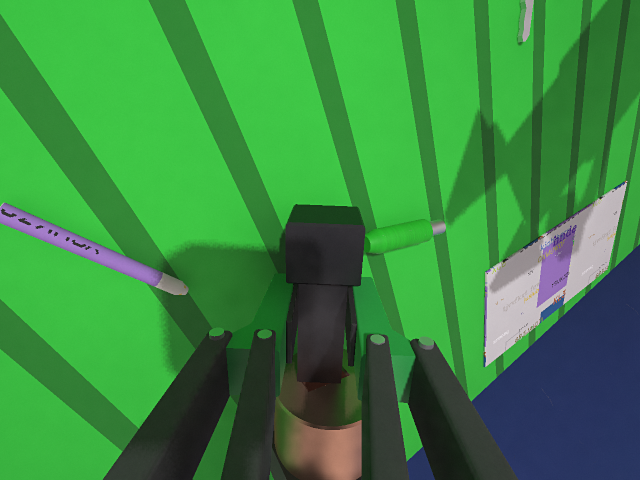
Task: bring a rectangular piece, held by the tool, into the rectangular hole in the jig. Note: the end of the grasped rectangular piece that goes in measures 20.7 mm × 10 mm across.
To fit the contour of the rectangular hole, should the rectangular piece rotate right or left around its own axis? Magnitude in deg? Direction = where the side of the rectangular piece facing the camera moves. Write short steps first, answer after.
Across its tip, its midline runs from [298, 374] to [340, 376]
Matched to the rectangular hole, that would run from [300, 382] to [337, 368]
So it's rolled about 31° left
=> 31° right

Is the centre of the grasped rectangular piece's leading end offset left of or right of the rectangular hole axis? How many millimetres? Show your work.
Tip at [319, 375], rectangular hole at [323, 374]
Gap along the axis ≈ 0.1 mm
Pushed straight in, it lands at [319, 375]
Its miss has a component of 4.2 px left
Scale that way ≈ 2.06 px/mm
Offset = 4.2 / 2.06 = 2.0 mm
=> 2.0 mm left

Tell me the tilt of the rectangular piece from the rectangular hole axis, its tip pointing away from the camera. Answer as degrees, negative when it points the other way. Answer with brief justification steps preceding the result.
Tip at [319, 375]
50 mm back along its center line: [323, 282]
If it were straight, that would be at [323, 282]
The difference has a component of 0.0 px towards the camera
At about 1.07 px/mm, that's 0.0 / 1.07 = 0.0 mm
Its rear end leans asin(0.0 / 50) = 0° that way
=> 0

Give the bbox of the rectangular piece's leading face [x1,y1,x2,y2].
[297, 366, 340, 383]

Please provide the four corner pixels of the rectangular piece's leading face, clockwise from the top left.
[298, 366], [340, 368], [340, 383], [297, 381]

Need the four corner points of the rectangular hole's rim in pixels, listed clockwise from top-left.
[299, 375], [336, 361], [347, 374], [309, 389]

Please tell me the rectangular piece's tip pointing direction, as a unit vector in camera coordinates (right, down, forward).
[-0.03, 0.94, 0.34]

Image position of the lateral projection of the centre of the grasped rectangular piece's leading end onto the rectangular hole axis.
[323, 374]
